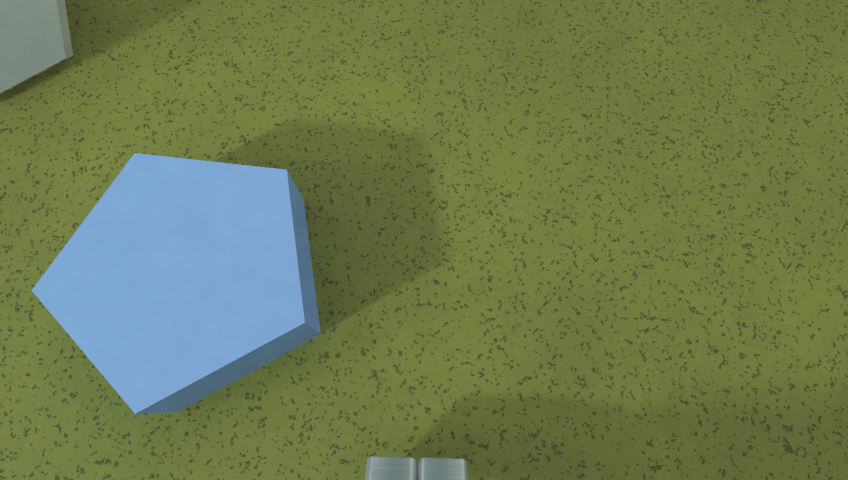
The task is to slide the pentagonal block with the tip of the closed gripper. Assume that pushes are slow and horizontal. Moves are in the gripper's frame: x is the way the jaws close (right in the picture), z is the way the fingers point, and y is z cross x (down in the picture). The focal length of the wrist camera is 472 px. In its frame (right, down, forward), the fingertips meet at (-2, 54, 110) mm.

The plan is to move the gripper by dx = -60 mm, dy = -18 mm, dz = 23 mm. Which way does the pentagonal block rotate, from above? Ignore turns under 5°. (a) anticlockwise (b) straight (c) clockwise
c

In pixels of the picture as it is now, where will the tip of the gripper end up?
(185, 336)

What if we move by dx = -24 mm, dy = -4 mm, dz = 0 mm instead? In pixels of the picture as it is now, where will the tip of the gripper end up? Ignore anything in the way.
(311, 457)
